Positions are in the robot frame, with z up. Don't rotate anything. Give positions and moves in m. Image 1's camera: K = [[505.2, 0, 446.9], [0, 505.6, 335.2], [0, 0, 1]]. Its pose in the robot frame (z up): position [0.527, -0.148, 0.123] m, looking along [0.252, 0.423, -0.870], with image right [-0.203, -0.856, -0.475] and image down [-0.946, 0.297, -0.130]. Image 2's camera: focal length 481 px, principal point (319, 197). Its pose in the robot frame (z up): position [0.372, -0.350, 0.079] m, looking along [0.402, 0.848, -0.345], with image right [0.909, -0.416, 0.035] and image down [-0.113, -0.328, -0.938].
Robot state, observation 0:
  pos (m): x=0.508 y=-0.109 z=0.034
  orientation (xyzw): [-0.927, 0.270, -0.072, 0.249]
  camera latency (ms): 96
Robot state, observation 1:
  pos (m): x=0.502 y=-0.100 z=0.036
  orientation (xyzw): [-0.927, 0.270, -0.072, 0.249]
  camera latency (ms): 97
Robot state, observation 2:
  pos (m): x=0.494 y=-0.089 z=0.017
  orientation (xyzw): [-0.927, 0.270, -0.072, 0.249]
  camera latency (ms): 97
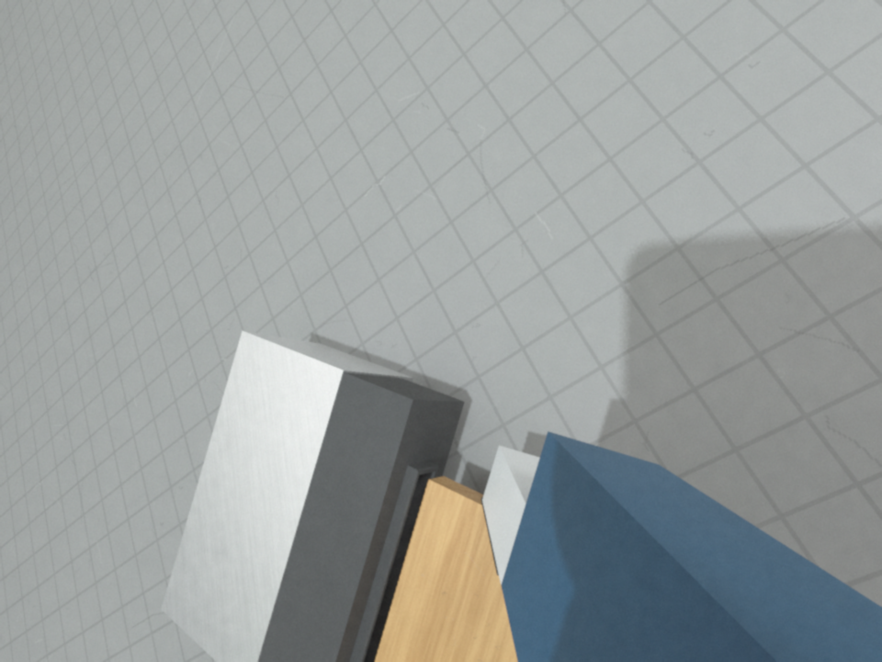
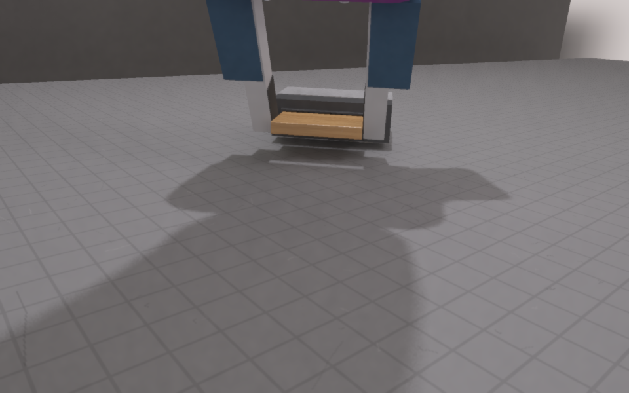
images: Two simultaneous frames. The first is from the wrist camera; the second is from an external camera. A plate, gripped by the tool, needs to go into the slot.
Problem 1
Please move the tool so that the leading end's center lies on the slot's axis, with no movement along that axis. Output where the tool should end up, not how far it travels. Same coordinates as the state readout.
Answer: x=0.494 y=-0.089 z=0.017
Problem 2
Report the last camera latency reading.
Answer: 97 ms
